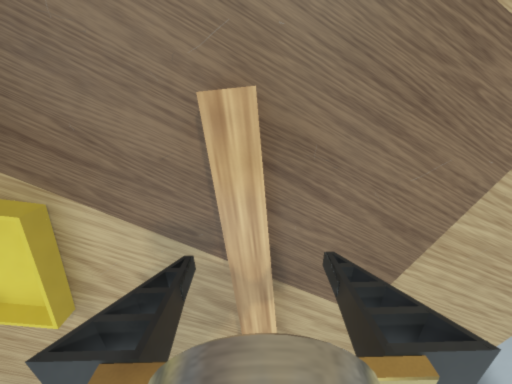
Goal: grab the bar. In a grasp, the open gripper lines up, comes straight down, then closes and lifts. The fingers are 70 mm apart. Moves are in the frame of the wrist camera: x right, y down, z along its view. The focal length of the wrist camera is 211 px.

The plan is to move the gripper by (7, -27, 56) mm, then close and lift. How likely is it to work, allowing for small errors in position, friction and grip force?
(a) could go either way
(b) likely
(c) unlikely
a
